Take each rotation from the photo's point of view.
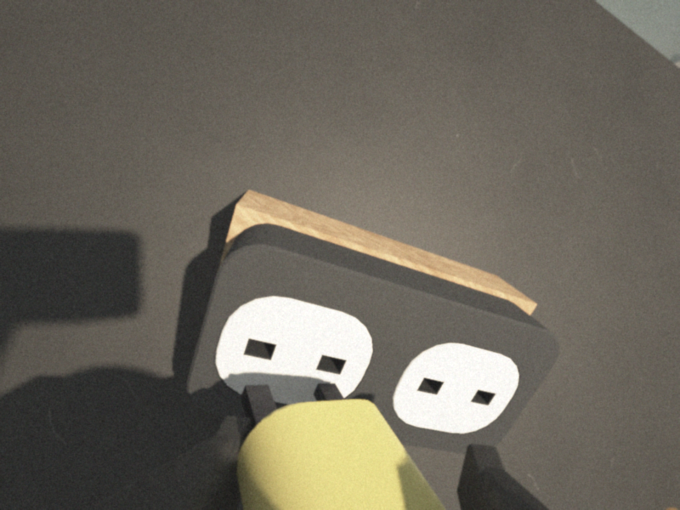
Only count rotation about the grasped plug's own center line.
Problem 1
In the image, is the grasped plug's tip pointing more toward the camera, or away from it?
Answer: Away

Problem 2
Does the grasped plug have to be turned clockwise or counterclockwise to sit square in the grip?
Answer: Counterclockwise
